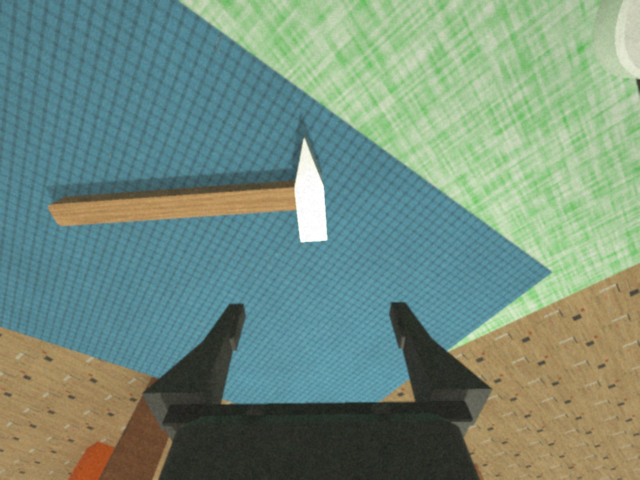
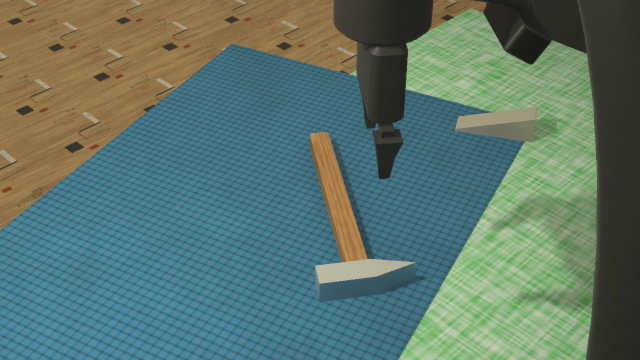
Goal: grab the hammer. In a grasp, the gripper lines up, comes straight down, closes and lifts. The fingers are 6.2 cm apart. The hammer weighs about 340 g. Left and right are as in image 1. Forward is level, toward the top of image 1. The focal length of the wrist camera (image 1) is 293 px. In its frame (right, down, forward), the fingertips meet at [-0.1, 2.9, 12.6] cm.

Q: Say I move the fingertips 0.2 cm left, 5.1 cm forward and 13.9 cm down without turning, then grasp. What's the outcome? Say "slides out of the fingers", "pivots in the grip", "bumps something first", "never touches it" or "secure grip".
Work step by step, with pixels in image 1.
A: Open fingertips: [271, 123] and [354, 123]
Their height above the table: 1.8 cm
Way in: clear.
Between the pads: nothing. They close 0.5 cm to the side of it.
Answer: never touches it

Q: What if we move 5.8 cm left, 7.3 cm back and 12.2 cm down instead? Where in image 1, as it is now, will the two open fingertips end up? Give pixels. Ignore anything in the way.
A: [219, 271] and [287, 270]

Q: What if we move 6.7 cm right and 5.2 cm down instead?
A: [379, 243] and [486, 243]

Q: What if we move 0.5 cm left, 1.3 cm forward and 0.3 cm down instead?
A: [230, 280] and [379, 279]

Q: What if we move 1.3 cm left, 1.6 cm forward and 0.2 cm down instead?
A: [209, 277] and [362, 276]
